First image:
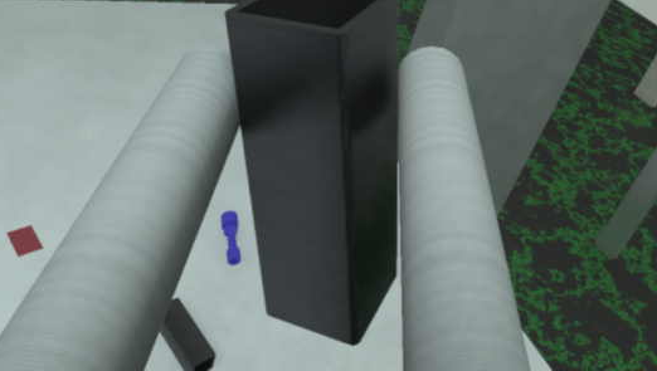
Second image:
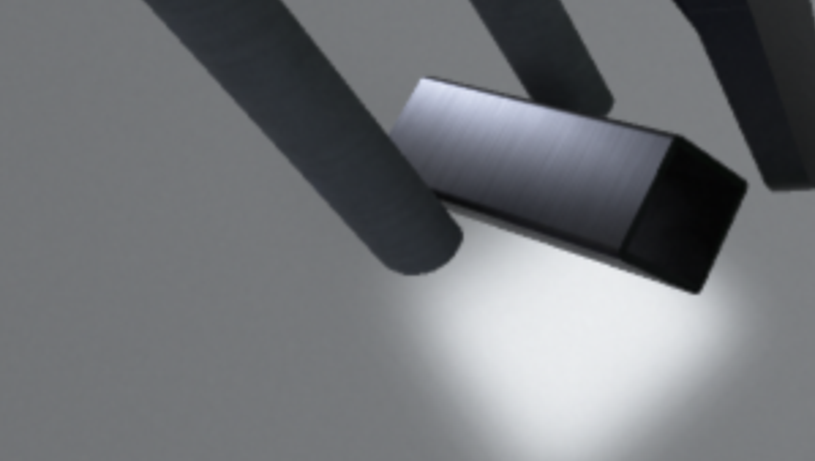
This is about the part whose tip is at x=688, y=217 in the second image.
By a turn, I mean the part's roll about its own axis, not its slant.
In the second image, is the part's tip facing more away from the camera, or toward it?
toward

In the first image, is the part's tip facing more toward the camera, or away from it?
away

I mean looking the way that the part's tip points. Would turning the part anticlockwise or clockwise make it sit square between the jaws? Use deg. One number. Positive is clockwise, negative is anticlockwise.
-23.2
